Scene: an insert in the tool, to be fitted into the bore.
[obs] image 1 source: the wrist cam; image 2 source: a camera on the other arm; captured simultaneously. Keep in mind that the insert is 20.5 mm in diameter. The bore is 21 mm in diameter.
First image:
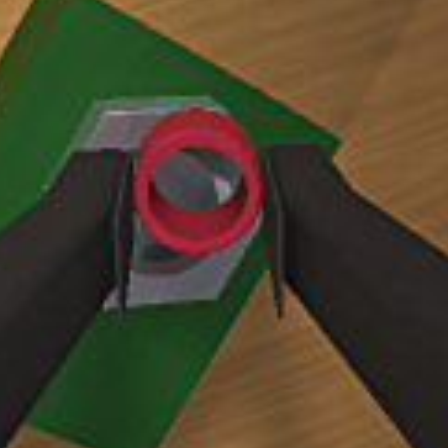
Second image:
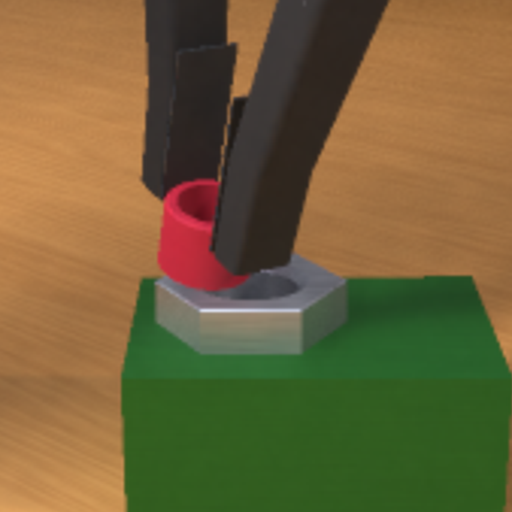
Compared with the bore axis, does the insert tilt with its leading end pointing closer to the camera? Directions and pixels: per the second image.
No
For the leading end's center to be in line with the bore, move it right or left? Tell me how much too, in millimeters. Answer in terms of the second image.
9.9 mm right
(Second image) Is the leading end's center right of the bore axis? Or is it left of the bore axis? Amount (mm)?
9.9 mm left
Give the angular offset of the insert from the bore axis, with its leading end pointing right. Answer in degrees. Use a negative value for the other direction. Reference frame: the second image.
-8
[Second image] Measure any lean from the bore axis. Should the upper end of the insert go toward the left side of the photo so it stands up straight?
Yes
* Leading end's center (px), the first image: [196, 166]
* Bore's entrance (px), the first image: [164, 210]
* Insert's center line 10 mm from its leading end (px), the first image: [197, 184]
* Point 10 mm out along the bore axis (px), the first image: [179, 228]
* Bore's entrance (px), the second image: [250, 279]
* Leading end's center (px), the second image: [204, 263]
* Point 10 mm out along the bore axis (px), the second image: [250, 235]
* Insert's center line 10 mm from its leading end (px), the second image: [210, 224]
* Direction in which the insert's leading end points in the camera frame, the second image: [-0.09, 0.81, 0.57]
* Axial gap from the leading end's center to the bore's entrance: 4.0 mm
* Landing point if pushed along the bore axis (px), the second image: [204, 280]
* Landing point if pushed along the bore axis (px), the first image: [190, 160]
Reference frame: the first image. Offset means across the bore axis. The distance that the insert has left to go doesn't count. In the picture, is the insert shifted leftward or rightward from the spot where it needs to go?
It's shifted rightward.
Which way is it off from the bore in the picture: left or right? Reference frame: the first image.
Right
